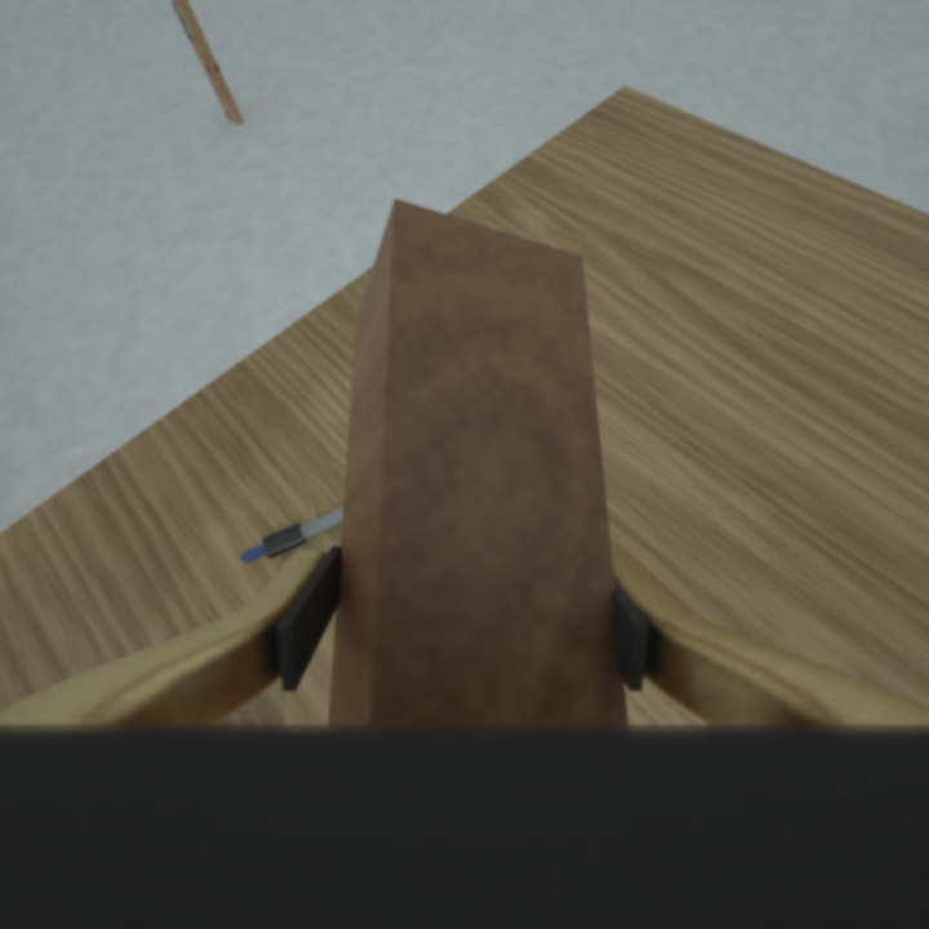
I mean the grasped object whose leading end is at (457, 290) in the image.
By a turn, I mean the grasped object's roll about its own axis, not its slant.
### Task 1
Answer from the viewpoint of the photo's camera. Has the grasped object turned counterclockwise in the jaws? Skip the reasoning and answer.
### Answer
no
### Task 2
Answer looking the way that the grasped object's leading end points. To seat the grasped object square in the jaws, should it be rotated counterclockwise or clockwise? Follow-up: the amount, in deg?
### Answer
counterclockwise, 21.8°
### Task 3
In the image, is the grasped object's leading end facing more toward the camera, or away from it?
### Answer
away
